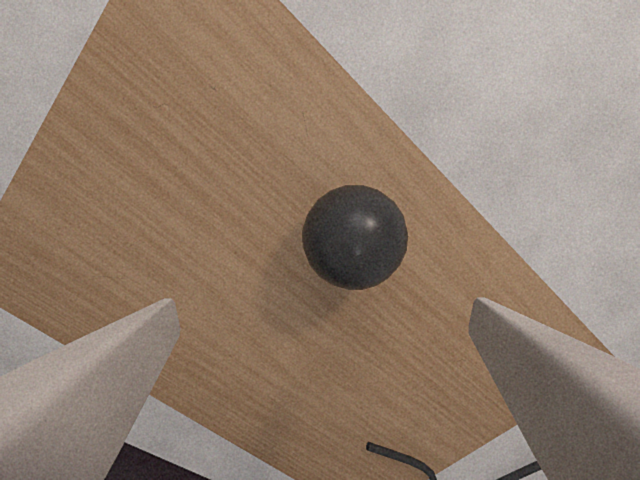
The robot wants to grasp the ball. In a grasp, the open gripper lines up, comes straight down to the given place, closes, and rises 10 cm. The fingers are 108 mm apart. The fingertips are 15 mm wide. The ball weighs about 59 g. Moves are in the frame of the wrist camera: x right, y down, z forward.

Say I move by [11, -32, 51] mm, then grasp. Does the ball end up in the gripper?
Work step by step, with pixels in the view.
Open fingertips: [242, 232] and [443, 231]
Their height above the table: 32 mm
Way in: clear.
The fingers overlap it by 25 mm from their tips.
Width at the pads: 56 mm
Once gripped, the pads press on it about 10° from head-on.
Weight: about 59 g
Center of mass: [354, 237], 5 mm horizontally from the middle of where it's gripped
The pads can hold that.
Answer: Yes.
